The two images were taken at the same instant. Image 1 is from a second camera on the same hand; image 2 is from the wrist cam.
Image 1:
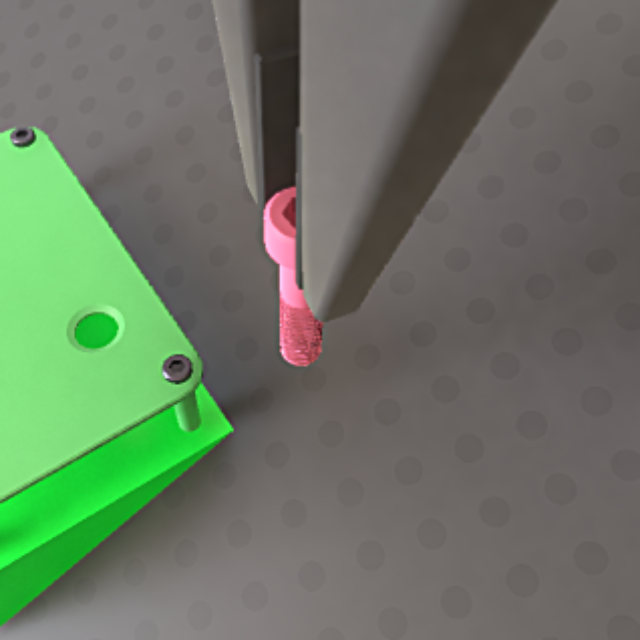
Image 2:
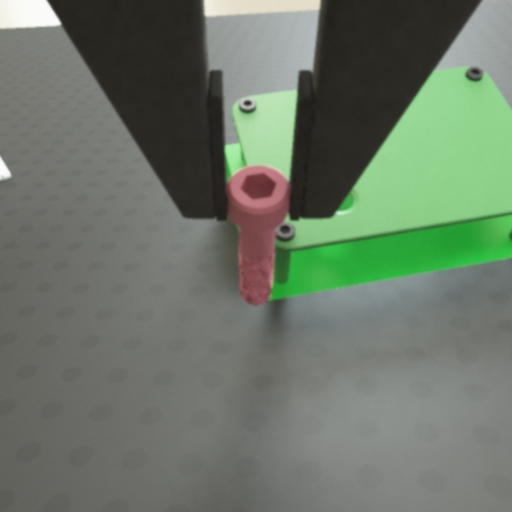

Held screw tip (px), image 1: [300, 348]
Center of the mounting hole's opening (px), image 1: [95, 328]
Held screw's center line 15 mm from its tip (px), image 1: [302, 305]
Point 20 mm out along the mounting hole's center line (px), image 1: [73, 270]
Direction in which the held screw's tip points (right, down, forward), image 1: [0.00, 0.57, 0.82]
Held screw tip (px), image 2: [255, 292]
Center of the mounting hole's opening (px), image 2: [338, 197]
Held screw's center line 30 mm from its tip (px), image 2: [257, 217]
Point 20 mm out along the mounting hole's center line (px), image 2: [348, 149]
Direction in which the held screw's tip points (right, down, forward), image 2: [0.00, 0.57, 0.82]
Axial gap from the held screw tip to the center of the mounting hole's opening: 6.9 mm
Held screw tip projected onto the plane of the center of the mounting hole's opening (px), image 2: [255, 305]
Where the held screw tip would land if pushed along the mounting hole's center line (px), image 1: [300, 366]
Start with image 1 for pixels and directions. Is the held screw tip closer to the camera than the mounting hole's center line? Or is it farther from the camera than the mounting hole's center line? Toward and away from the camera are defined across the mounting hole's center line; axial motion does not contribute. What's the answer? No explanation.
Closer
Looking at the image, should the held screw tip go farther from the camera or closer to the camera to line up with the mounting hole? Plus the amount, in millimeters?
Farther, 18.3 mm
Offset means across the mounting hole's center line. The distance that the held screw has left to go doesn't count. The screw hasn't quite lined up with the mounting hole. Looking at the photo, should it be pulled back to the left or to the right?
It should be pulled back to the left.
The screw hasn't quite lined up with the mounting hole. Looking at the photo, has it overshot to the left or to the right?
It has overshot to the right.
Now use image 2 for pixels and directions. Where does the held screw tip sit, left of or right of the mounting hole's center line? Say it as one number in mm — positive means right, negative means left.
-18.6
